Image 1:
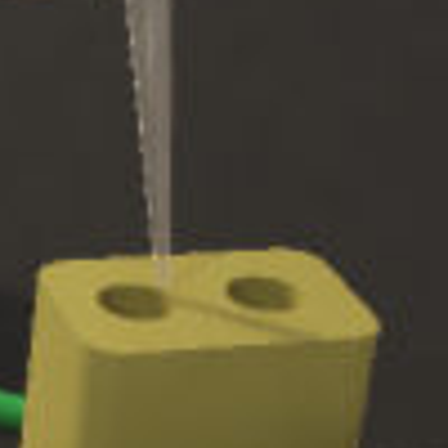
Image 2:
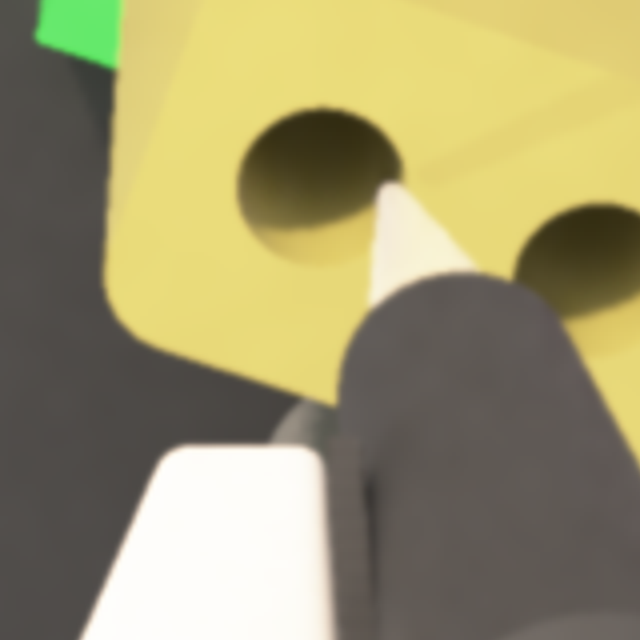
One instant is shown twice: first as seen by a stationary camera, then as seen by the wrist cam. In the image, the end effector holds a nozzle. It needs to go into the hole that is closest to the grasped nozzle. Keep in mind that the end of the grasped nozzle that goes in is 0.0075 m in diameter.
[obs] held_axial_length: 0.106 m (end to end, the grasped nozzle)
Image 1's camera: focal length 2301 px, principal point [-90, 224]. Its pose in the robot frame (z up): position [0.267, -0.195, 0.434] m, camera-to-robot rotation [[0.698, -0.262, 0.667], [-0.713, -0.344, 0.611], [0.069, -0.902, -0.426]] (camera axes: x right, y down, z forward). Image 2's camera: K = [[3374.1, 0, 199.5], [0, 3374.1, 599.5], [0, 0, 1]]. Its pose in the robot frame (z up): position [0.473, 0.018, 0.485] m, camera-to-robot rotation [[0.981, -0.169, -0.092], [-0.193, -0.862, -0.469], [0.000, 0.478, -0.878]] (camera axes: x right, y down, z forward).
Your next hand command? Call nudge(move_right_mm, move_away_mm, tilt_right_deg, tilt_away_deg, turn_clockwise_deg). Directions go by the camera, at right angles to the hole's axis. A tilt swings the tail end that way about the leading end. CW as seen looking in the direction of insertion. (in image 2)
nudge(-3.8, -0.5, -1, 14, 0)
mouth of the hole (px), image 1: [136, 301]
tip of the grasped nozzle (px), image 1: [162, 286]
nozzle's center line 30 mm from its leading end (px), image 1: [151, 38]
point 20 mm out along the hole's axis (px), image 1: [155, 147]
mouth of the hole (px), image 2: [321, 187]
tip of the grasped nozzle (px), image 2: [392, 196]
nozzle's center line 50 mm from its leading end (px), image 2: [453, 373]
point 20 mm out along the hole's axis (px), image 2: [334, 336]
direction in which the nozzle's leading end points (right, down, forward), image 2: [0.01, -0.26, 0.97]
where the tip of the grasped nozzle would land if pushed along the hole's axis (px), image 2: [391, 188]
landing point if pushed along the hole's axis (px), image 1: [161, 295]
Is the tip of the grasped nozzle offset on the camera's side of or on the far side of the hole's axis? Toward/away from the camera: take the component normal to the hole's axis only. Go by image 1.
far side
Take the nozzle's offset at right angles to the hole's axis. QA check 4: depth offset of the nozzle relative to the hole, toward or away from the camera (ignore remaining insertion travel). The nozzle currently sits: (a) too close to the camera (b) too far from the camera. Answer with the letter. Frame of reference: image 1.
b
